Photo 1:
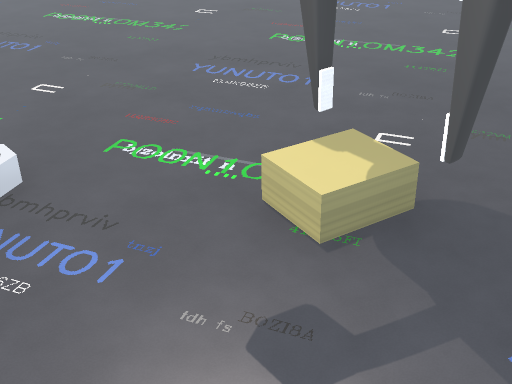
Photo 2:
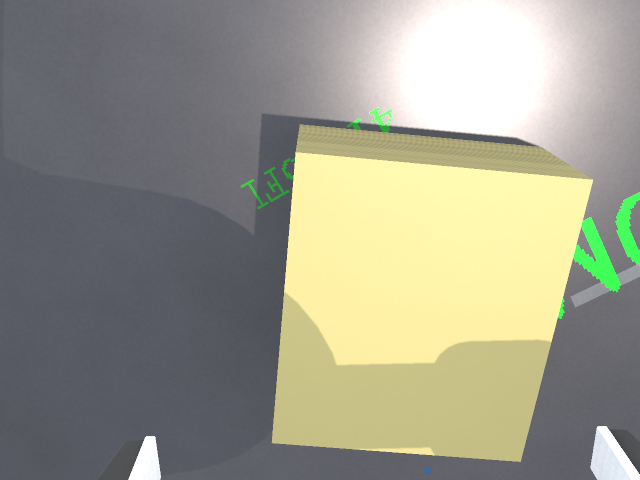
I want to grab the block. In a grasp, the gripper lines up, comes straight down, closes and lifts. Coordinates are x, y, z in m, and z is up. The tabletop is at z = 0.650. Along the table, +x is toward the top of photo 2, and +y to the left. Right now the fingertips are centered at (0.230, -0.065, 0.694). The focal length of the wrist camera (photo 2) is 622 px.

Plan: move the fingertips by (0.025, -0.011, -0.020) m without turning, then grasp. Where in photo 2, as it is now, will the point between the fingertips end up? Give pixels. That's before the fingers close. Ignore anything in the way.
(419, 302)

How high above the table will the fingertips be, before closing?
0.024 m

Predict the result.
It's held firmly, and lifts cleanly.

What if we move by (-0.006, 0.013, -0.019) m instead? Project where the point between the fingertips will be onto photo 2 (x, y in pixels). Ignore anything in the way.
(312, 421)
